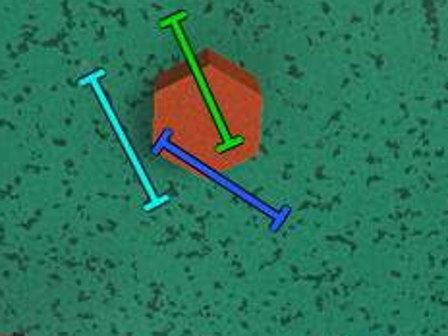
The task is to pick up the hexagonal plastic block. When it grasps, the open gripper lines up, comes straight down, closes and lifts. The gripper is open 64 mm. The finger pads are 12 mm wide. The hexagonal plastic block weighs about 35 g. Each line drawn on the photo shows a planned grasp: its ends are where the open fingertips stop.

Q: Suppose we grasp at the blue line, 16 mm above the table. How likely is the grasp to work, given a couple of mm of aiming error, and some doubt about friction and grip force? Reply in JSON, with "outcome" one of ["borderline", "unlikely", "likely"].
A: {"outcome": "unlikely"}
